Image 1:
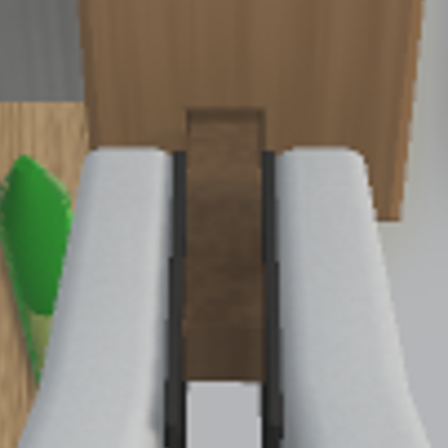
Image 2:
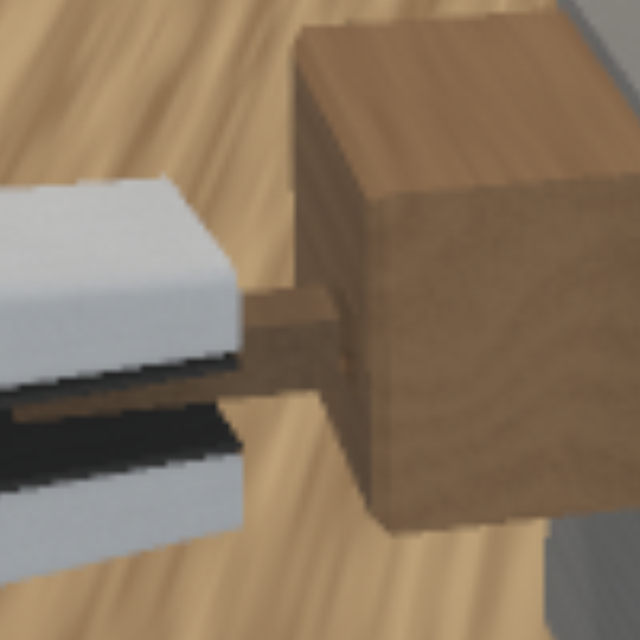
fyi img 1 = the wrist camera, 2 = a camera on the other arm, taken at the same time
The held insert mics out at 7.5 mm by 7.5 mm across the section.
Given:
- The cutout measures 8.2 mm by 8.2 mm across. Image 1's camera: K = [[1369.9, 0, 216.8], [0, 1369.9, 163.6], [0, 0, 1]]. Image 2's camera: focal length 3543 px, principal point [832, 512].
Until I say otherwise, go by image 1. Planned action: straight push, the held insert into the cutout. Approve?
Yes. It's lined up and straight, so guide it straight in.
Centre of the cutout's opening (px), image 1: [224, 142]
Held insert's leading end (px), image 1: [224, 149]
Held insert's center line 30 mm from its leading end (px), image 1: [223, 348]
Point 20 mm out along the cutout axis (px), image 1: [224, 265]
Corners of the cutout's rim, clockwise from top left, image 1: [186, 112], [262, 112], [260, 170], [188, 170]
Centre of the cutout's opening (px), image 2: [344, 335]
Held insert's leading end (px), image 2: [331, 336]
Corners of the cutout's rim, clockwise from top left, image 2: [335, 278], [353, 316], [353, 392], [336, 353]
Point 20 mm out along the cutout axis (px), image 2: [136, 355]
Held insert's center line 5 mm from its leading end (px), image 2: [280, 341]
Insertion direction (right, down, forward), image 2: [0.95, -0.11, 0.30]
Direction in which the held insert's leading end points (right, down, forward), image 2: [0.95, -0.11, 0.30]
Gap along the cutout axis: 1 mm
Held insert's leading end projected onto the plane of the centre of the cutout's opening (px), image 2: [344, 335]
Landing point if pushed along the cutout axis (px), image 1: [224, 142]

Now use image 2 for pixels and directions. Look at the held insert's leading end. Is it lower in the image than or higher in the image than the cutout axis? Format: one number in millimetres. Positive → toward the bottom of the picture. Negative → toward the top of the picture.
0

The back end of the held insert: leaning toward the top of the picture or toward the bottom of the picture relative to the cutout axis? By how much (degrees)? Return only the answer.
Down, 0.1 degrees
